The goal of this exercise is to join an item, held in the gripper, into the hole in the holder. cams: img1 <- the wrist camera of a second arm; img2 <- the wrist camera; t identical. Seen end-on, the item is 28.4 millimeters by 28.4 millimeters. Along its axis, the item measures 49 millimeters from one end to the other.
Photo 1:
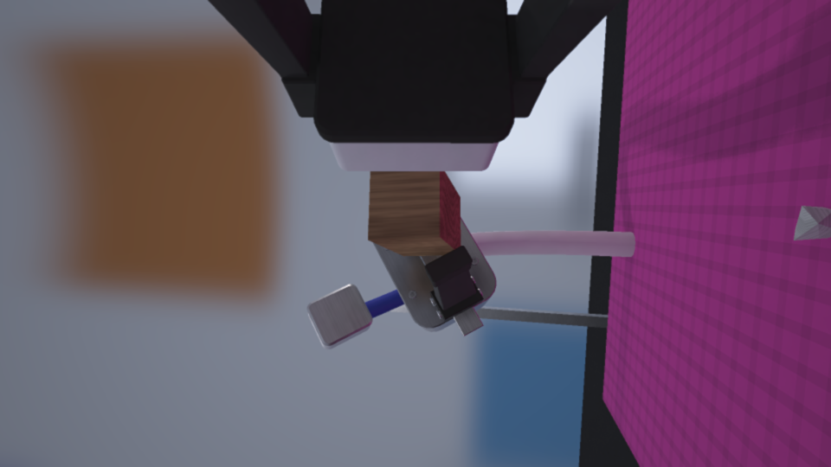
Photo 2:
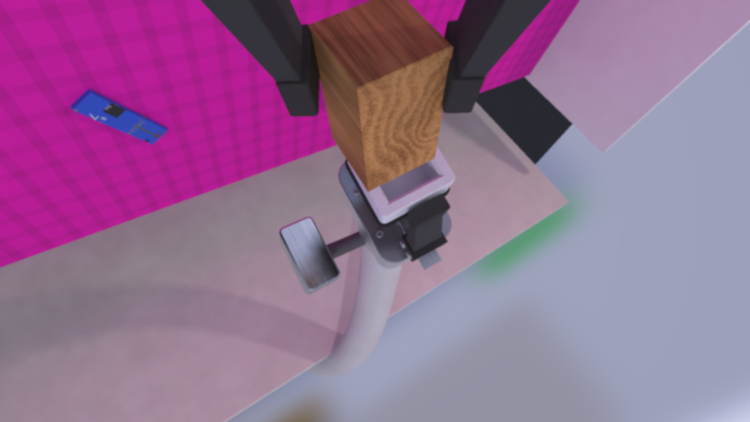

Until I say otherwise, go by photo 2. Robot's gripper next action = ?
Tilt the item's back end 5.6° right and 14.7° to the near side, pivoting on its tip. Shift the item 8.5 mm right and 11.7 mm to the far side. Then push it straight in.
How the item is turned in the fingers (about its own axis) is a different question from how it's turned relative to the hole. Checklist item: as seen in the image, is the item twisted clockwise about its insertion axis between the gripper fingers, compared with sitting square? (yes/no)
No
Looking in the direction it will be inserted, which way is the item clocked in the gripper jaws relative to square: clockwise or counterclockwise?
Counterclockwise
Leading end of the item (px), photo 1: x=403, y=202
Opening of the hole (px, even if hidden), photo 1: x=414, y=103
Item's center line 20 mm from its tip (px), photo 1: x=416, y=213
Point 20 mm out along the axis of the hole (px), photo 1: x=414, y=137
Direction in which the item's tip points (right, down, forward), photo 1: [-0.26, -0.17, -0.95]
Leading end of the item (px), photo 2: x=382, y=148
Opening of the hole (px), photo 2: x=400, y=162
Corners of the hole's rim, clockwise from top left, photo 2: x=360, y=151, x=410, y=126, x=439, y=174, x=388, y=201
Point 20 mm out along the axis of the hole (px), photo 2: x=403, y=147
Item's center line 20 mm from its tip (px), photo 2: x=381, y=111
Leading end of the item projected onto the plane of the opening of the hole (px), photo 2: x=379, y=182
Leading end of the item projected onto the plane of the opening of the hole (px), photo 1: x=400, y=148
